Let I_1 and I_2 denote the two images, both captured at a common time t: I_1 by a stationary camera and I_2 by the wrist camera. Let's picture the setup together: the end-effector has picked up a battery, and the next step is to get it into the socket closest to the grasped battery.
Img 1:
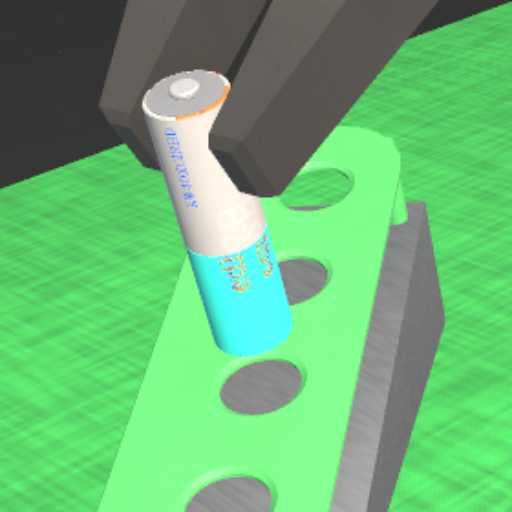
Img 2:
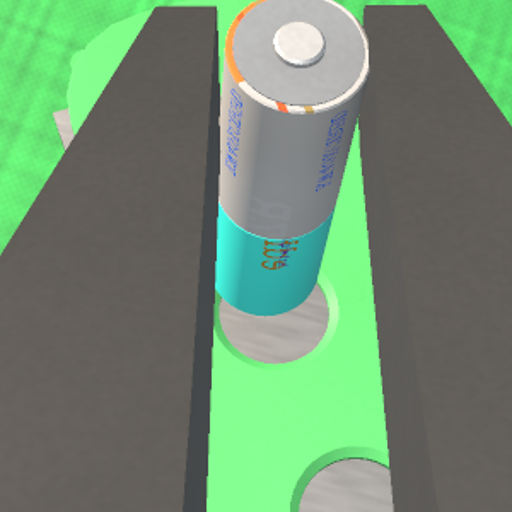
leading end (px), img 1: (253, 331)
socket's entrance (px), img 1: (259, 382)
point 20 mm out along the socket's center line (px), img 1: (236, 299)
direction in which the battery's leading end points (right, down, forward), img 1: [0.13, 0.76, 0.64]
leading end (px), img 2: (263, 265)
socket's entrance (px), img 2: (274, 308)
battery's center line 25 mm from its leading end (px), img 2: (278, 172)
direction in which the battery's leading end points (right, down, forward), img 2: [-0.07, 0.53, 0.85]
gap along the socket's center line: 13 mm
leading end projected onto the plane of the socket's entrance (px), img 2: (259, 307)
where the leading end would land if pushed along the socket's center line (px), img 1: (268, 385)
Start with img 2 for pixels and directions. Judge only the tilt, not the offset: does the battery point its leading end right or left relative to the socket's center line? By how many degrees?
1 degree left
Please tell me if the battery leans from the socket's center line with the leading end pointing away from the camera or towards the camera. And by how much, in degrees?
1 degree away
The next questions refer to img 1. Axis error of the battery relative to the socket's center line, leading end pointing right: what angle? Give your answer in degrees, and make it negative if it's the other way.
0
